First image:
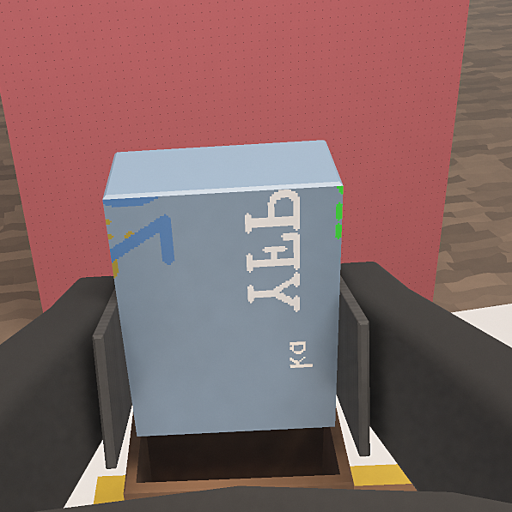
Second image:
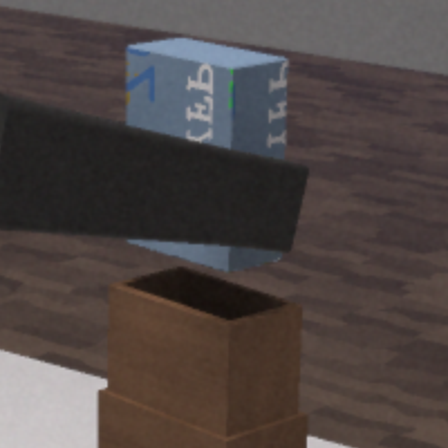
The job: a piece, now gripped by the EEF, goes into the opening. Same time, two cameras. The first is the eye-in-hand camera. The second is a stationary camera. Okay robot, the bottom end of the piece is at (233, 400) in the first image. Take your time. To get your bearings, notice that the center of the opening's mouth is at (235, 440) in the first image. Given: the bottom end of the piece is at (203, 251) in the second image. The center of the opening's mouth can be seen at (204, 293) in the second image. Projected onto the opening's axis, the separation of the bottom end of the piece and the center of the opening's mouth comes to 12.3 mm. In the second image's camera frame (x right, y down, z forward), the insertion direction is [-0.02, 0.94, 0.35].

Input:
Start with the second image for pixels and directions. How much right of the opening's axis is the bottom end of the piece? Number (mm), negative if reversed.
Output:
-1

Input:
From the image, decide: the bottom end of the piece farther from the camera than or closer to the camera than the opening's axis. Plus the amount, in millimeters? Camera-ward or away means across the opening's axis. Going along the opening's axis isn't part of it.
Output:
1 mm closer

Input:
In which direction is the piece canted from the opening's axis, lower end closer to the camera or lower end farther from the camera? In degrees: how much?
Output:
0°

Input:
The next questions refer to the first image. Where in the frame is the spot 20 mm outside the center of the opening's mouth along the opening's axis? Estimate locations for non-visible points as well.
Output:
(232, 370)

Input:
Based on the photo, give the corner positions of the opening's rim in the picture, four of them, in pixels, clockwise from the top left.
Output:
(143, 409), (324, 401), (340, 474), (135, 483)

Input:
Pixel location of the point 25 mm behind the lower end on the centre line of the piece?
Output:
(228, 304)

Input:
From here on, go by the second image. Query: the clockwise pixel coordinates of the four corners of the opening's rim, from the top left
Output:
(121, 284), (181, 269), (289, 304), (229, 320)

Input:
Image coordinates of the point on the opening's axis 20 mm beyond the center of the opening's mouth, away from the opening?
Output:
(206, 223)

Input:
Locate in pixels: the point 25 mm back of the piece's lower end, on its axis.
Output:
(204, 162)

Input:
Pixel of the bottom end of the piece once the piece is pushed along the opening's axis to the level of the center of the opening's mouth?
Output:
(202, 294)

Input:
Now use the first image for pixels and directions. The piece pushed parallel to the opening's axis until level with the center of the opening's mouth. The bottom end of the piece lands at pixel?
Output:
(235, 442)
